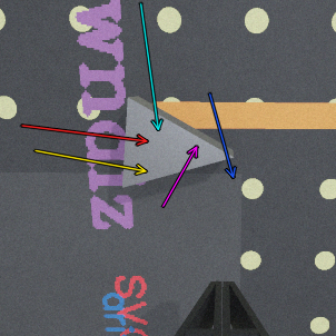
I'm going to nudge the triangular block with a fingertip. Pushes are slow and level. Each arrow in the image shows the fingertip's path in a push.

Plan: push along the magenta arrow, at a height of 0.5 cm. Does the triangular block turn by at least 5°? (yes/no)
yes
